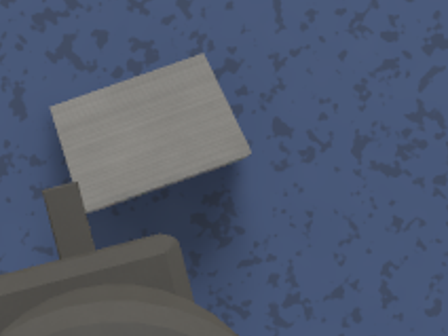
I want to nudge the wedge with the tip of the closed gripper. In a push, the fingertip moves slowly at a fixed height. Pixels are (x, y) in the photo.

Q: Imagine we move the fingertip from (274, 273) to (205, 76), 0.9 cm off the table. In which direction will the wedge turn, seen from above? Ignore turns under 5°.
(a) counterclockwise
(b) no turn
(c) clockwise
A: a

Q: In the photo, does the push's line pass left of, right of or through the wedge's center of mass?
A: Right of it

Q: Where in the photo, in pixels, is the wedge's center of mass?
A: (151, 147)
